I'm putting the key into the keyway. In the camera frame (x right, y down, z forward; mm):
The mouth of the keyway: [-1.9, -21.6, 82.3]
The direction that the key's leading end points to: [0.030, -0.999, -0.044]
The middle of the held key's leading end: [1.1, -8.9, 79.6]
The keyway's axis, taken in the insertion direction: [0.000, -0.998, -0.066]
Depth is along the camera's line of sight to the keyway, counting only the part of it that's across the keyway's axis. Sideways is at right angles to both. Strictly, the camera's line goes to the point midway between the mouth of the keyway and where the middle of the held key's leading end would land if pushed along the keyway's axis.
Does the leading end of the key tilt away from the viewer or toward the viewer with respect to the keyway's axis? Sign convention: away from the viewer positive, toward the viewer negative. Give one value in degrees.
1
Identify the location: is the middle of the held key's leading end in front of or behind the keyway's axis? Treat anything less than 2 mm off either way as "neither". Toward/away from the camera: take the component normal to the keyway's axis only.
In front
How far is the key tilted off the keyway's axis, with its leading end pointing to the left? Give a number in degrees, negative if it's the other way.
-2
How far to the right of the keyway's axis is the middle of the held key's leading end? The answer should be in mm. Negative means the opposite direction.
3
